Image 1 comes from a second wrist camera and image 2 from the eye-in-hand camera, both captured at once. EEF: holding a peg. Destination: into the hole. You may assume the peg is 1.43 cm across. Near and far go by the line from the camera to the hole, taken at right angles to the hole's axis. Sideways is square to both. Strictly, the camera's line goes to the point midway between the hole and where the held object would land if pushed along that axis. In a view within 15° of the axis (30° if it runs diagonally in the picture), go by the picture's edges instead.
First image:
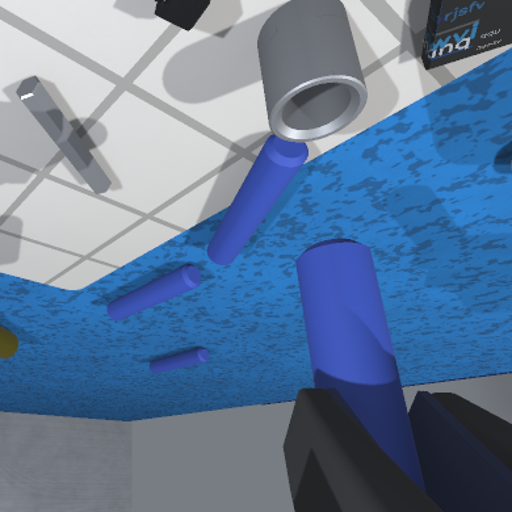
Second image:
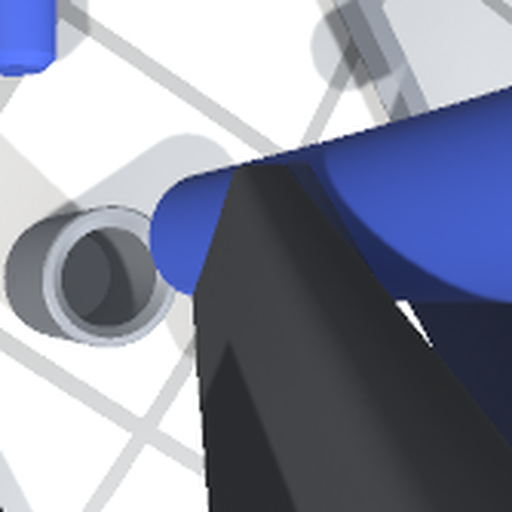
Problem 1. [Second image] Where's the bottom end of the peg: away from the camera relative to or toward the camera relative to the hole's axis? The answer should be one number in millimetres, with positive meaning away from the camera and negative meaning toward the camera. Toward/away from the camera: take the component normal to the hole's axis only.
0
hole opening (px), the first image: (316, 113)
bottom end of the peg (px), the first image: (330, 249)
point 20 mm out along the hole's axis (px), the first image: (330, 184)
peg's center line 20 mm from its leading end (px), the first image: (347, 339)
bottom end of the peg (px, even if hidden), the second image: (200, 236)
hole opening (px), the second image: (112, 277)
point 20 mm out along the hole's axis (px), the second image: (160, 277)
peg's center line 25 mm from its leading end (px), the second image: (299, 225)
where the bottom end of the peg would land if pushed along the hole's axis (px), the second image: (112, 244)
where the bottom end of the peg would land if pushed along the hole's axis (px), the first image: (307, 127)
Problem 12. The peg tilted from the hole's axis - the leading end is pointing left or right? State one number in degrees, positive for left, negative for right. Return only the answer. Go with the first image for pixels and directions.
0.0
